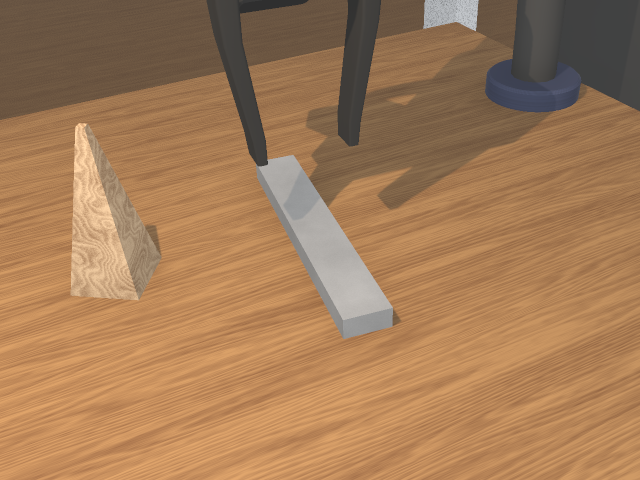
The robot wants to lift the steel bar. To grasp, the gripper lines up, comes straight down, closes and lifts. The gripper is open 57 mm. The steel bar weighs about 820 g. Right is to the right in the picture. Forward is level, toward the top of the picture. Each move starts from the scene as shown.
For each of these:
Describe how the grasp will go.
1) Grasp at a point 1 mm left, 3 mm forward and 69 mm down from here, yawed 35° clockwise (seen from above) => A finger hits the steel bar on the way in.
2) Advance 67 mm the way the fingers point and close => It's held firmly, and lifts cleanly.
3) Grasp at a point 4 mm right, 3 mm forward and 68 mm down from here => It's held firmly, and lifts cleanly.
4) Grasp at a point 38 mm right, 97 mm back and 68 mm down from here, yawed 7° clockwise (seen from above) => It swings in the fingers, since they grip too far from its center of mass.
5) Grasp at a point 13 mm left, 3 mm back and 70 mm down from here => A finger hits the steel bar on the way in.
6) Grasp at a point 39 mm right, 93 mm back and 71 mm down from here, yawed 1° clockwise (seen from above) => It swings in the fingers, since they grip too far from its center of mass.
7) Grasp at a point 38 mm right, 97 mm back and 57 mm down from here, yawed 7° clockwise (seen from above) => The fingers miss it, and close on air.
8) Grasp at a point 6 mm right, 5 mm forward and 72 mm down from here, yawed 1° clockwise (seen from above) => It's held firmly, and lifts cleanly.
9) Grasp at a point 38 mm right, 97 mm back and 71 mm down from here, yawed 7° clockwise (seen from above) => It swings in the fingers, since they grip too far from its center of mass.
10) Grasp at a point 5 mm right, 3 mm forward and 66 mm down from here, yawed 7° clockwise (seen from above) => It's held firmly, and lifts cleanly.
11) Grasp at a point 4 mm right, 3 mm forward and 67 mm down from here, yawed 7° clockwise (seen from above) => It's held firmly, and lifts cleanly.
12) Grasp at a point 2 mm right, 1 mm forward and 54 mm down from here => The fingers miss it, and close on air.
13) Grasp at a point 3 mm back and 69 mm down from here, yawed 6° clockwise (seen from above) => It's held firmly, and lifts cleanly.
